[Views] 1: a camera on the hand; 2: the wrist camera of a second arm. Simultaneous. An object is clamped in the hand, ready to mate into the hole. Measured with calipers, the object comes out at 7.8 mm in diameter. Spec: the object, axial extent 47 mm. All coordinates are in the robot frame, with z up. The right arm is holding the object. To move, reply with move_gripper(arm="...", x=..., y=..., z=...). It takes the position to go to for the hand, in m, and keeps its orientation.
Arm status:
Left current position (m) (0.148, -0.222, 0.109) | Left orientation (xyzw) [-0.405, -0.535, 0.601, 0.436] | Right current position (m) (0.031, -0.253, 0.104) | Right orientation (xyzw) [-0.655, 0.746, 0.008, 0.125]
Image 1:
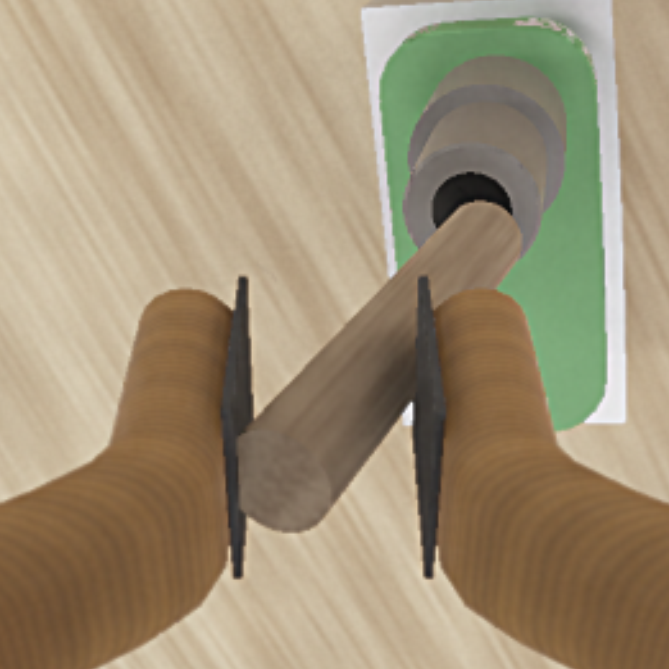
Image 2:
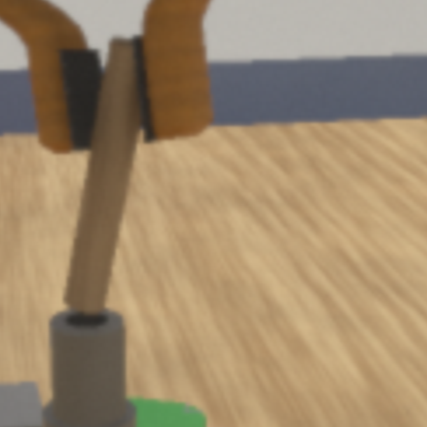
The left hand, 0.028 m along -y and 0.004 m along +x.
move_gripper(arm="left", x=0.152, y=-0.250, z=0.109)
